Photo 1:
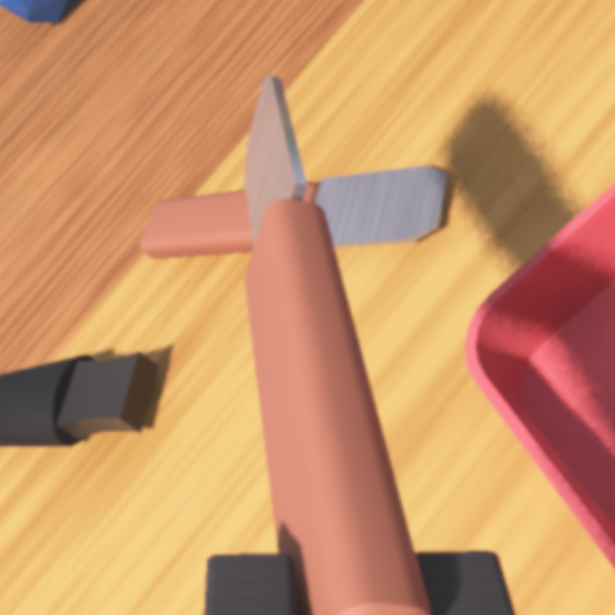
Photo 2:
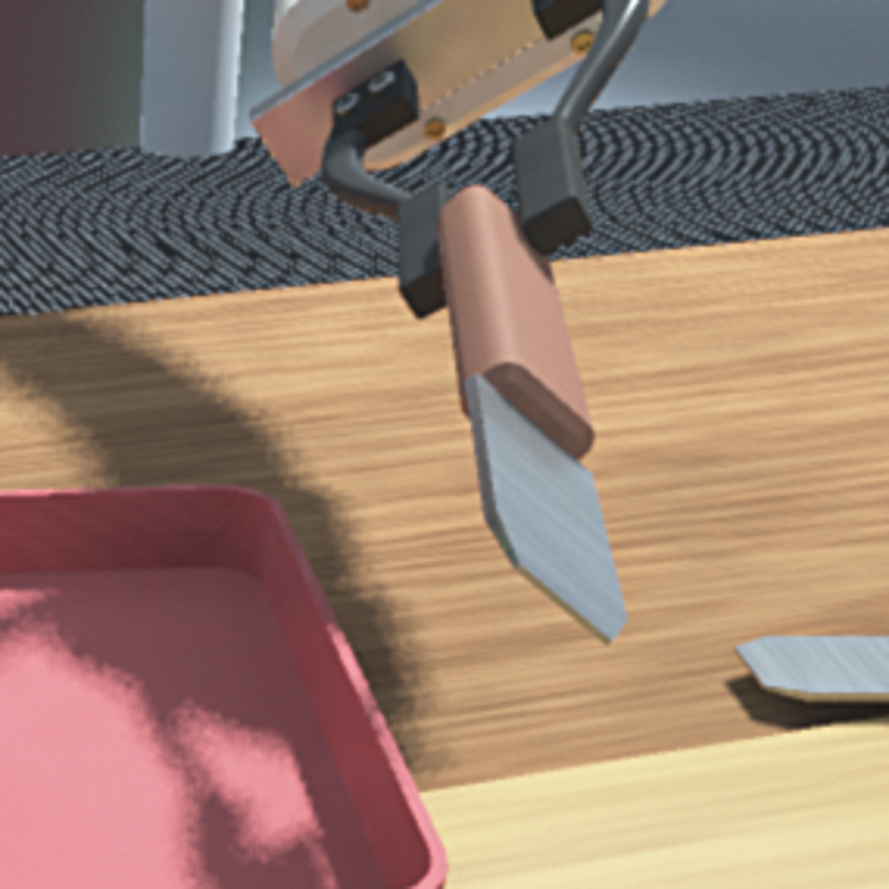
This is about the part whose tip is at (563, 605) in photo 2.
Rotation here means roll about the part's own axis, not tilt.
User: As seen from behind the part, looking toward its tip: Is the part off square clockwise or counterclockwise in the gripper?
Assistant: clockwise
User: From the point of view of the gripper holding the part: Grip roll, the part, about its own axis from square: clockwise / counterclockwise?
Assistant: clockwise
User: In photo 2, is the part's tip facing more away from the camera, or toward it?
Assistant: toward
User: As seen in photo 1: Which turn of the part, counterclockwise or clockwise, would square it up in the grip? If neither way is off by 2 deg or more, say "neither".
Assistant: counterclockwise
